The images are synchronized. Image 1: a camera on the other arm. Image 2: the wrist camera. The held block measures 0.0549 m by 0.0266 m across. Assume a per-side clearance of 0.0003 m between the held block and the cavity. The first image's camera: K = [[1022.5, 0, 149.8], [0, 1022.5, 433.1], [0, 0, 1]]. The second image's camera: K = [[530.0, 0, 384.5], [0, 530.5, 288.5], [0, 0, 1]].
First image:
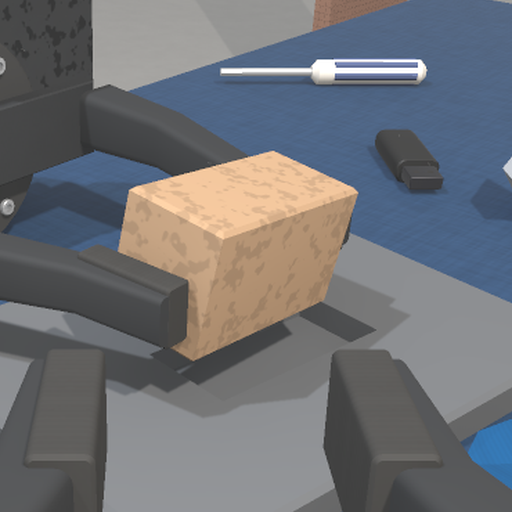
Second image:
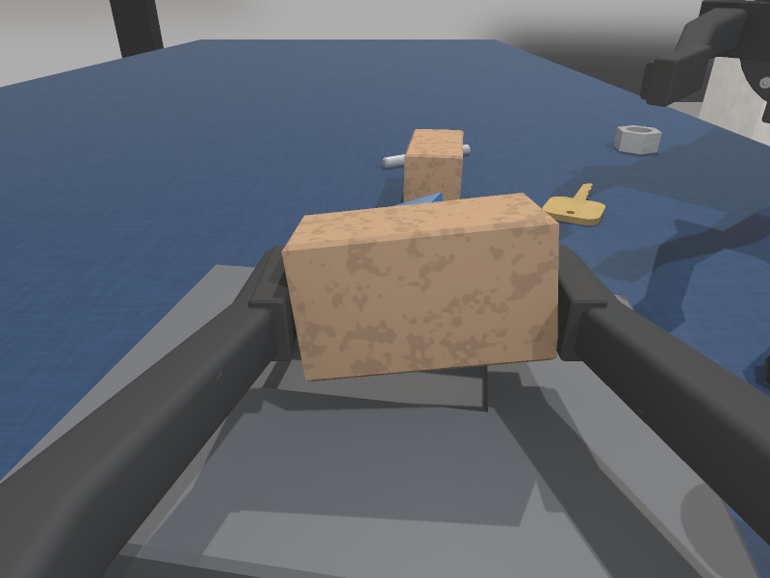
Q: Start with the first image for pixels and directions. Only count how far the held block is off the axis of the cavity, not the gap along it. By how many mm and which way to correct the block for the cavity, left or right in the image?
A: 12.2 mm right
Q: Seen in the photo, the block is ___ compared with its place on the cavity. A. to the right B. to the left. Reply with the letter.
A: B
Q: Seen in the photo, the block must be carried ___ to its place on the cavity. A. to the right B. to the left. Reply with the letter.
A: A
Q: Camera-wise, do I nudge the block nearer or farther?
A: farther
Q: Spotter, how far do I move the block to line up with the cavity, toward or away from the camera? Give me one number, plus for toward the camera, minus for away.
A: -5.1 mm
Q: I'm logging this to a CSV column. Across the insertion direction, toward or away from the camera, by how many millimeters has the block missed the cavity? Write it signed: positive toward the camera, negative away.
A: 5.1
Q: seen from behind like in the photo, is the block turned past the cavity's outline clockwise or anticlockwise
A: anticlockwise
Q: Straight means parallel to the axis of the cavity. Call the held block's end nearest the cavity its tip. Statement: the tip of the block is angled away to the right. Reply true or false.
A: false
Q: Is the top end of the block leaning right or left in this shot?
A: Right.
